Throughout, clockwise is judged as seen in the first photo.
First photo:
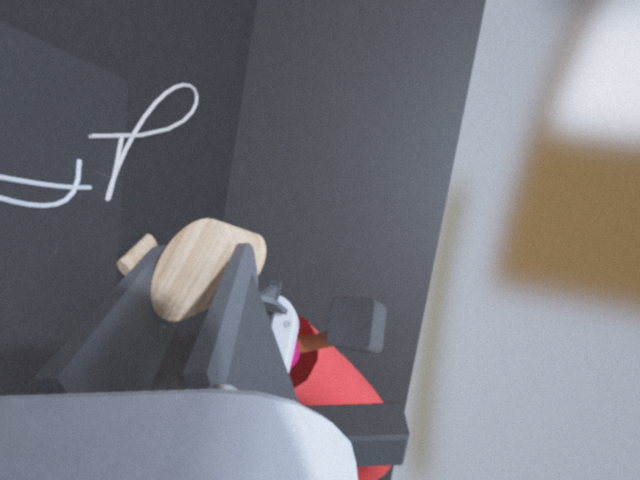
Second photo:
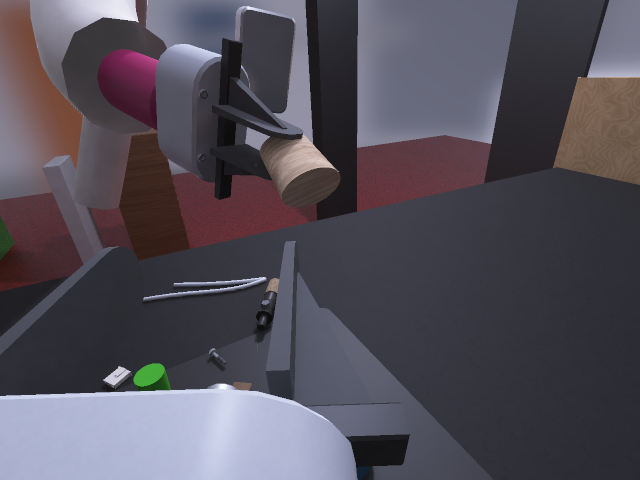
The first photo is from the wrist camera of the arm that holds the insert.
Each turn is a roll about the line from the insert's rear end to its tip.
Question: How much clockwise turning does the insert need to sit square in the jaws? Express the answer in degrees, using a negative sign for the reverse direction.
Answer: -30
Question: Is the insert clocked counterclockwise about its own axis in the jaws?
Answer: no
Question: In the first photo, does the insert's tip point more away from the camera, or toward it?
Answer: away
